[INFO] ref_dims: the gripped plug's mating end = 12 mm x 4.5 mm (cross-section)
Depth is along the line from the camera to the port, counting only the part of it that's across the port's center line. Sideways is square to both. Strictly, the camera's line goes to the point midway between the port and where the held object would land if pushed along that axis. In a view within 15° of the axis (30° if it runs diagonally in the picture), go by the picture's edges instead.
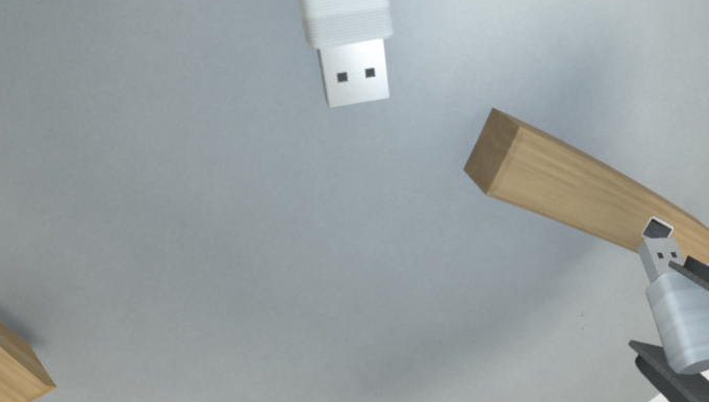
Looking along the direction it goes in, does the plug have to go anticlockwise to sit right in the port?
No
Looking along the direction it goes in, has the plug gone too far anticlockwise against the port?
Yes
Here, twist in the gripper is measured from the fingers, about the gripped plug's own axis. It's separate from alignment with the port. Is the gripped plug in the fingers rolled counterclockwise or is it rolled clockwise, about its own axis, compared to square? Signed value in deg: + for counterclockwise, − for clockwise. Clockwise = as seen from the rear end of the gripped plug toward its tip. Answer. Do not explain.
23.2
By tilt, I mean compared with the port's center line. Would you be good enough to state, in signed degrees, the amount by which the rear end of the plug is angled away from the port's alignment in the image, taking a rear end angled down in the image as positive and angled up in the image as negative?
+20.6°
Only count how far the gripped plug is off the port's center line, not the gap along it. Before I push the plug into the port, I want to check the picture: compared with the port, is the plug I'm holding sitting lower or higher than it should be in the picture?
lower
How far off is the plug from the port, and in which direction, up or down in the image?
2.7 mm down
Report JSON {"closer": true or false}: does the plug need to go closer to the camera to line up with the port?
{"closer": false}
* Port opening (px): [657, 231]
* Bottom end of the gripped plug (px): [655, 242]
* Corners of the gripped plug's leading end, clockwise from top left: [643, 238], [674, 236], [666, 246], [635, 248]
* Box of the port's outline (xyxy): [642, 217, 672, 244]
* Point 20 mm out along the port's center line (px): [703, 274]
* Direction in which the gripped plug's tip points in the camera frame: [0.08, -0.77, 0.63]
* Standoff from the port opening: 2.9 mm
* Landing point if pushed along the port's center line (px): [649, 236]
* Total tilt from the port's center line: 20.9°
